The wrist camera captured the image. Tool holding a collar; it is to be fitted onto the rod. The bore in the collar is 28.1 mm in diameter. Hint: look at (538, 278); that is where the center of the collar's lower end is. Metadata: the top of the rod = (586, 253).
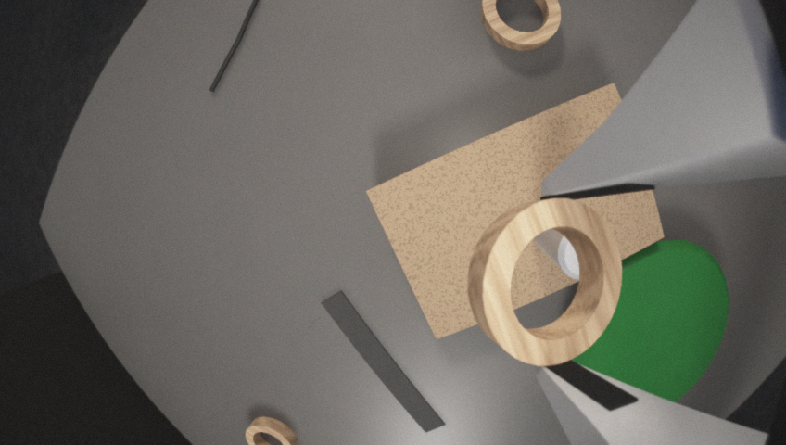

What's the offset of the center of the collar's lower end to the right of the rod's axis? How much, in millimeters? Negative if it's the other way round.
-25

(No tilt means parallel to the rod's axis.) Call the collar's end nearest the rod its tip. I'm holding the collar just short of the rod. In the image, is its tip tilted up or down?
Down

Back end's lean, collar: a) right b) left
a

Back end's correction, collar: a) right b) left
b

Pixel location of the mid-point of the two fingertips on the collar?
(552, 280)

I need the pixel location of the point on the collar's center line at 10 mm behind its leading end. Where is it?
(558, 283)

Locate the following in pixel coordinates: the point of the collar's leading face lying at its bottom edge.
(535, 350)

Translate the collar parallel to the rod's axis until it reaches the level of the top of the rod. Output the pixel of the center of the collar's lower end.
(519, 252)
